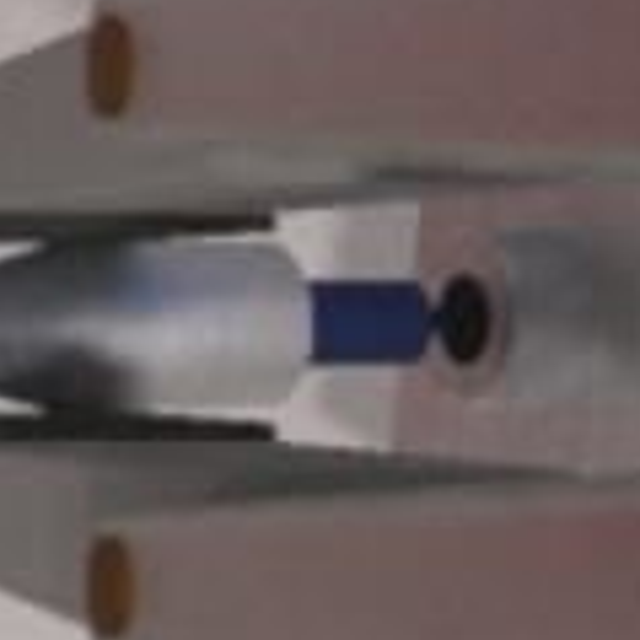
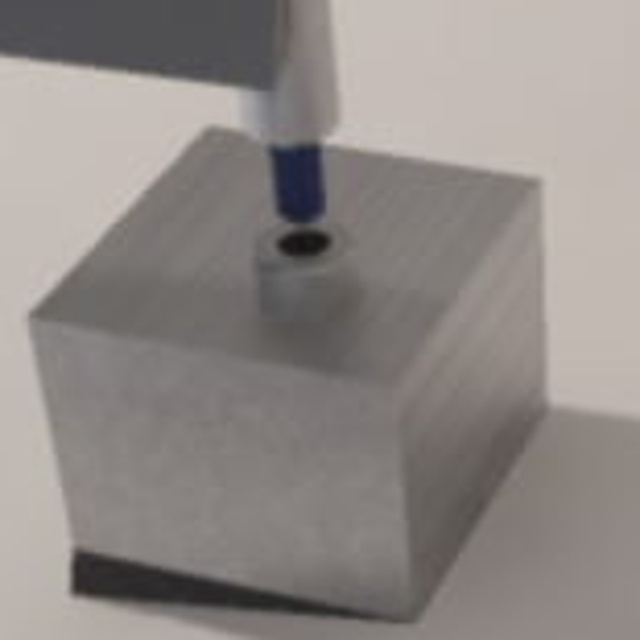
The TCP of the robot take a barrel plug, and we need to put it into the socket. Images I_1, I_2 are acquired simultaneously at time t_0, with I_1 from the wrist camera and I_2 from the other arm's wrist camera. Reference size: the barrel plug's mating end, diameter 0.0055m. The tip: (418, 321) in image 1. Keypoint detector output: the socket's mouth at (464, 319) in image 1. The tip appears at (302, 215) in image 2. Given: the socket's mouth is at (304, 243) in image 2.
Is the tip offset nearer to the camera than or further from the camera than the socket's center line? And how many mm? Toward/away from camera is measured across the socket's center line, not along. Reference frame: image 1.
0 mm

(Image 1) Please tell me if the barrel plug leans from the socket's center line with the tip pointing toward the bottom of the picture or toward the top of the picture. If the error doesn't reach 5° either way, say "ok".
ok
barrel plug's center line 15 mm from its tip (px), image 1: (211, 325)
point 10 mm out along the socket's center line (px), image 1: (328, 321)
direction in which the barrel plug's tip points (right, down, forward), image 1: [0.94, -0.01, 0.33]
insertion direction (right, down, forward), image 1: [0.94, -0.01, 0.33]
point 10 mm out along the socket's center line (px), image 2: (295, 159)
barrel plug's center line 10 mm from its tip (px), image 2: (292, 130)
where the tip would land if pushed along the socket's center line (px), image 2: (305, 242)
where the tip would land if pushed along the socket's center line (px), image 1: (463, 321)
